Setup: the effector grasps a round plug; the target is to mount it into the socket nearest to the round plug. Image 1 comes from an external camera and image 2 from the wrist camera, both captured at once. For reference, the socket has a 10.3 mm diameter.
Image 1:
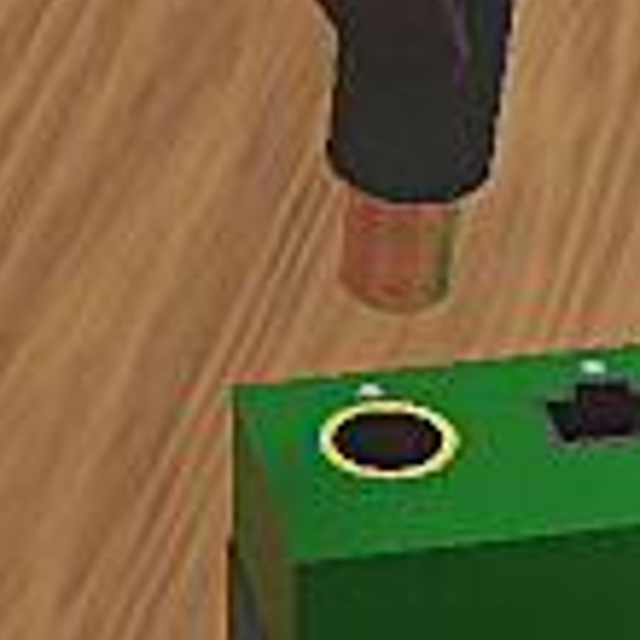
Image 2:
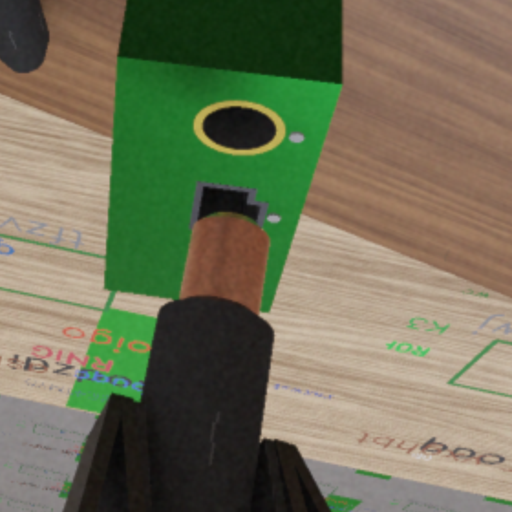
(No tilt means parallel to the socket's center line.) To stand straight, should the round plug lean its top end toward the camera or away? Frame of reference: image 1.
away
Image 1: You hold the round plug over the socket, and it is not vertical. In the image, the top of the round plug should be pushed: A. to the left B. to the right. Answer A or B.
A
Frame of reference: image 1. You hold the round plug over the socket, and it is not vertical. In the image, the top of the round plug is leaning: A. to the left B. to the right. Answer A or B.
B
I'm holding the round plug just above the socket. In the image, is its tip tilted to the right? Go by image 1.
No
